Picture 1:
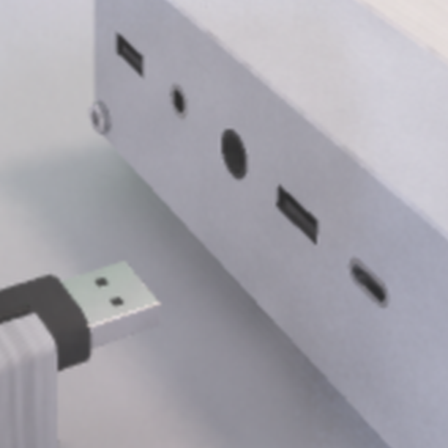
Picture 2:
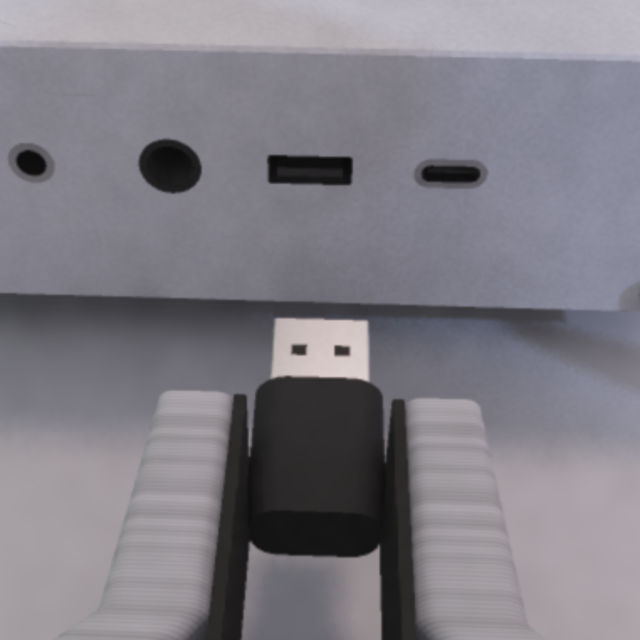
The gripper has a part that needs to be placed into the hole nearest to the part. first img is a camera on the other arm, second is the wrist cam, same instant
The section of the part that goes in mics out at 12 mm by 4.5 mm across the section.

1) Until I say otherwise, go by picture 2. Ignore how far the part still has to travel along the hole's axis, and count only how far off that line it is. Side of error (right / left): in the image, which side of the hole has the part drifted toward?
Right
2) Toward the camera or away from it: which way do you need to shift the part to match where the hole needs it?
Toward
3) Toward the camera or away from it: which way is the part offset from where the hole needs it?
Away
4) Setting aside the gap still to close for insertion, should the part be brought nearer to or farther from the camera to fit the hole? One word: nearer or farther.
nearer
